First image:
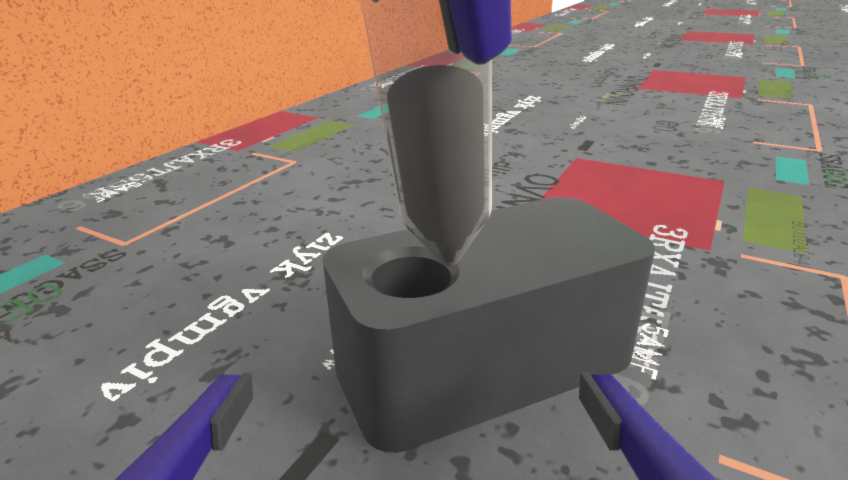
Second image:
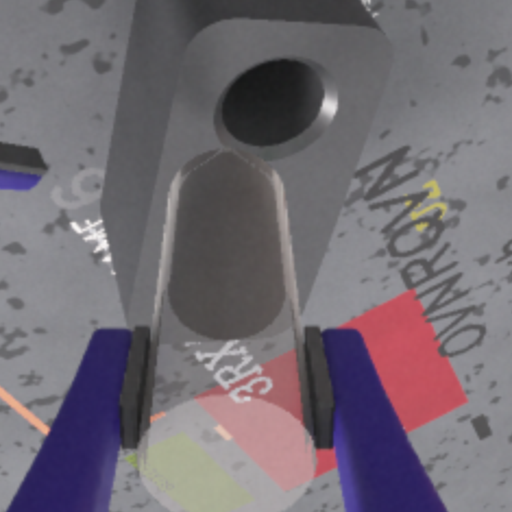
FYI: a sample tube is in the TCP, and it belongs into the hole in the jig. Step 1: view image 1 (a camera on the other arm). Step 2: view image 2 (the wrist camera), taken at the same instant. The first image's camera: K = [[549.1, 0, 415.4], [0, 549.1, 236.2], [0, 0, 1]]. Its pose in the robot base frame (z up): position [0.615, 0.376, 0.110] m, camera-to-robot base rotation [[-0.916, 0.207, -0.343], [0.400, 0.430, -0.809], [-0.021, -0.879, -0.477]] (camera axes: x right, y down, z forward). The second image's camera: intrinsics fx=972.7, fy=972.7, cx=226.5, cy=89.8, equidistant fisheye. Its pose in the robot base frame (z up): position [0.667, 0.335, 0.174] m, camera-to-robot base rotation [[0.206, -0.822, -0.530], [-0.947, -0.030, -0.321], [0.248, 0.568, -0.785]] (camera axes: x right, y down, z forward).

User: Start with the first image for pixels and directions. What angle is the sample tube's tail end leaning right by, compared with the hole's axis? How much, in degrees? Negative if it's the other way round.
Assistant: -4

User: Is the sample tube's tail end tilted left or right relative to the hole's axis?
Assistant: Left

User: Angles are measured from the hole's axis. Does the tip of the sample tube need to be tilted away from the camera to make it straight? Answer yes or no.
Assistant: no

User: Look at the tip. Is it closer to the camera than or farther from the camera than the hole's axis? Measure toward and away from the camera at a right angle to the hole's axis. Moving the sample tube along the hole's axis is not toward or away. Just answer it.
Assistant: Closer

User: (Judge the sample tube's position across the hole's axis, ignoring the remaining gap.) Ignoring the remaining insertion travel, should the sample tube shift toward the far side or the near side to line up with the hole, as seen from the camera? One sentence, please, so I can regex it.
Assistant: It should shift toward the far side.

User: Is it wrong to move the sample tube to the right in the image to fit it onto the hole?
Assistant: Yes
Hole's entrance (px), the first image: (411, 270)
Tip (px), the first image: (449, 257)
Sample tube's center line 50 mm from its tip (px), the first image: (432, 64)
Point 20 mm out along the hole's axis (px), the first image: (408, 196)
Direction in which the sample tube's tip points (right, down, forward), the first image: [0.10, 0.65, 0.76]
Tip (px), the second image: (226, 159)
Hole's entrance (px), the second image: (276, 110)
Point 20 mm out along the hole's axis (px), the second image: (310, 179)
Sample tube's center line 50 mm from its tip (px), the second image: (226, 312)
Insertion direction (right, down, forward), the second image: [-0.25, -0.57, 0.78]
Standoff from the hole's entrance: 8.0 mm
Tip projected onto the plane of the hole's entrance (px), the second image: (216, 132)
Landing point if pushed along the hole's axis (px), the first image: (449, 286)

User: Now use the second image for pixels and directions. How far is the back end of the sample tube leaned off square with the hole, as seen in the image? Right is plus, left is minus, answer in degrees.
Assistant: -8°
